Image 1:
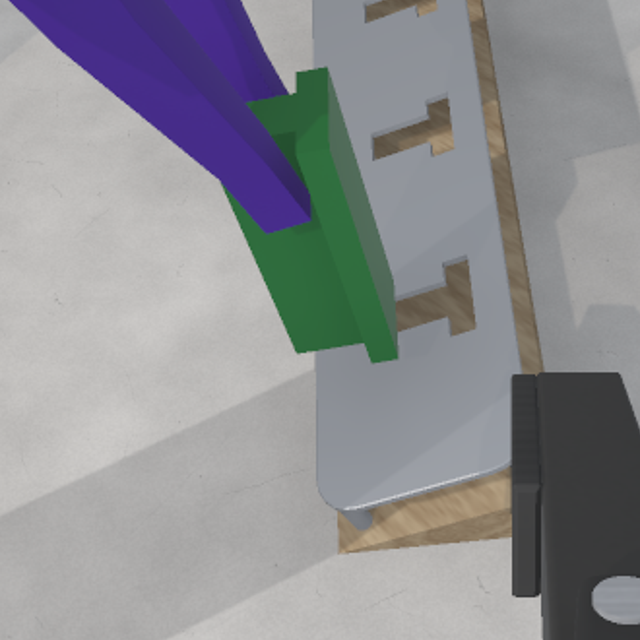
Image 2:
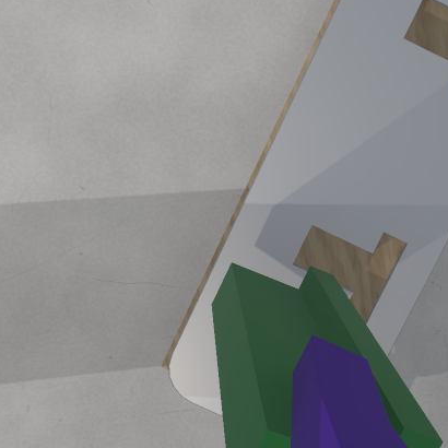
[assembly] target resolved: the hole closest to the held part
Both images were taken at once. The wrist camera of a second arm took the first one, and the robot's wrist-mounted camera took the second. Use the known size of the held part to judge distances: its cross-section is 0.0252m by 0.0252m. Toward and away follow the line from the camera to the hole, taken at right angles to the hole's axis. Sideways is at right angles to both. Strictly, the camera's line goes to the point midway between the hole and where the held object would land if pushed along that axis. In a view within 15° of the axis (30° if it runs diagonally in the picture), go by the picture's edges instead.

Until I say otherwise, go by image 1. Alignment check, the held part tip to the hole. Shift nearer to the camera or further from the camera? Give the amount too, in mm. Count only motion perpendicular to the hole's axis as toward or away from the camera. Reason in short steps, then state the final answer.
Image 1: tip at (346, 327), hole at (426, 304)
Image 2: tip at (267, 301), hole at (344, 264)
Let g be the gap along the axis, d the offset away from image 1's camera, and s the offset to the right in image 1
s ≈ -20.0 mm
In image 1 it looks 6.1 mm out along the axis: 0.69 g + 0.72 d + 0.03 s = 6.1
In image 2 it looks 4.6 mm out along the axis: 0.26 g - 0.93 d + 0.25 s = 4.6
Solving: g = 15.9 mm, d = -5.9 mm
Answer: 5.9 mm further

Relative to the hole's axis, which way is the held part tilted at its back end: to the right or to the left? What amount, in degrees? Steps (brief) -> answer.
Tip at (346, 327)
50 mm back along its center line: (292, 185)
If it were straight, that would be at (247, 197)
The difference has a component of 44.5 px to the right
At about 4.66 px/mm, that's 44.5 / 4.66 = 9.5 mm
Its back end leans asin(9.5 / 50) = 11° that way, so its tip points to the left
Answer: 11 degrees right
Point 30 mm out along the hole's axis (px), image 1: (380, 234)
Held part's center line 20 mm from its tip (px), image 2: (279, 336)
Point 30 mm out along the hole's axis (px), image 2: (352, 298)
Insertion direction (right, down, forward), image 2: [0.01, -0.12, 0.99]
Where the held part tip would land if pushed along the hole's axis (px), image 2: (271, 283)
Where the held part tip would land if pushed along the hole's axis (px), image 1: (373, 362)

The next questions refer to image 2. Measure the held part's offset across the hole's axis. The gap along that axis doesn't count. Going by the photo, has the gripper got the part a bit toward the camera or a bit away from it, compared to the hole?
A bit away from the camera, 5.2 mm.

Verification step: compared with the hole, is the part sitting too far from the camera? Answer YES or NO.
YES
